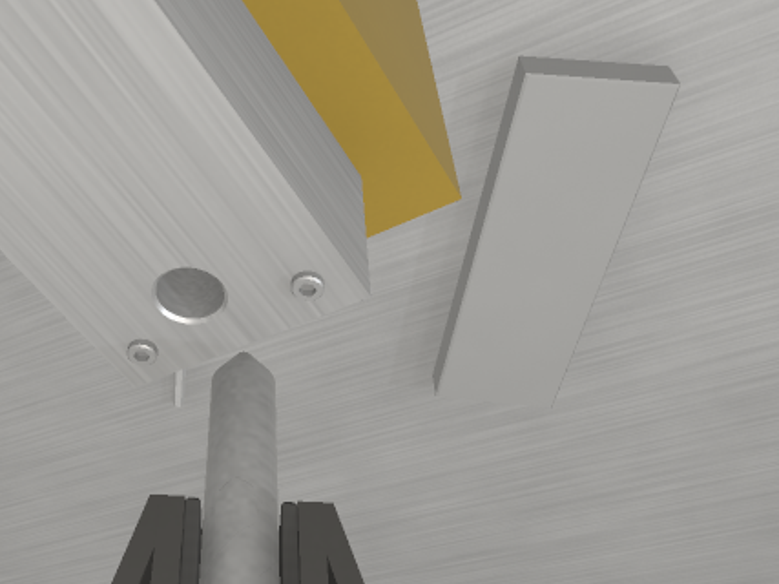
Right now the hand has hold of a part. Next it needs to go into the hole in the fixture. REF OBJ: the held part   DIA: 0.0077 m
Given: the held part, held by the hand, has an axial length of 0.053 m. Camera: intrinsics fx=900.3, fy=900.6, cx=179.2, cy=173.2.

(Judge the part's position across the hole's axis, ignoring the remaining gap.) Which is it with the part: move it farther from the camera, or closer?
Move it closer to the camera, 7.1 mm.
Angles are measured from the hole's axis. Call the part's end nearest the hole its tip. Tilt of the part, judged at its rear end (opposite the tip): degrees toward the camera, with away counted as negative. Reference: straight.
5°
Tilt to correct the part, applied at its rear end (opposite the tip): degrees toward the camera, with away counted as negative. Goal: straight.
-5°
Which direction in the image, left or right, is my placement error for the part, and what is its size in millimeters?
Right, 7.6 mm
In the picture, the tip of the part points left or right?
left
